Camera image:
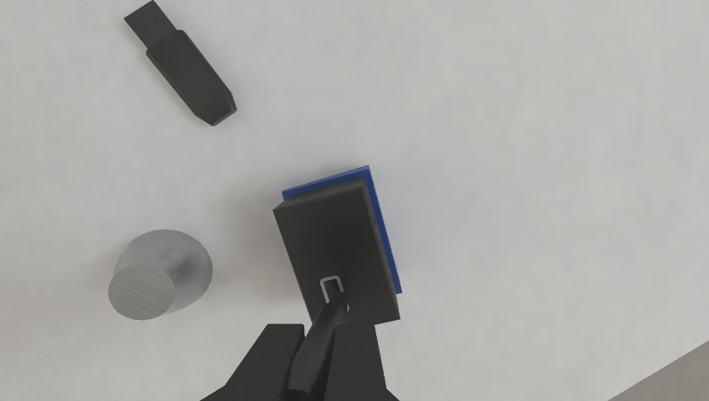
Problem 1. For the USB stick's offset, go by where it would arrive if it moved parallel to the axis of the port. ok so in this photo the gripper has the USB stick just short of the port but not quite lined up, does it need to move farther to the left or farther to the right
farther to the left
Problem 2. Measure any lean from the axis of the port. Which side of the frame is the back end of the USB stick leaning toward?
Left
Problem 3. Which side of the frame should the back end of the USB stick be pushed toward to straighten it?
Right
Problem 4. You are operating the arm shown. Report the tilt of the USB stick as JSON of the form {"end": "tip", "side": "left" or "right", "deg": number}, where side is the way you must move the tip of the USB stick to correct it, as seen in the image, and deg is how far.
{"end": "tip", "side": "left", "deg": 6}
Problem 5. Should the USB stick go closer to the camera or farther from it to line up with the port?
Closer
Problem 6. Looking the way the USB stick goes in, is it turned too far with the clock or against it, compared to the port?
With it
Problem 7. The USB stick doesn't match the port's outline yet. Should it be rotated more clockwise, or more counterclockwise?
It should be rotated more counterclockwise.
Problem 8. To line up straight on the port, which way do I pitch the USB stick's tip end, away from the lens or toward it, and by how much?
Toward the lens, 4°
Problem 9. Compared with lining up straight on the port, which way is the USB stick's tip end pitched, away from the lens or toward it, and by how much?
Away from the lens, 4°
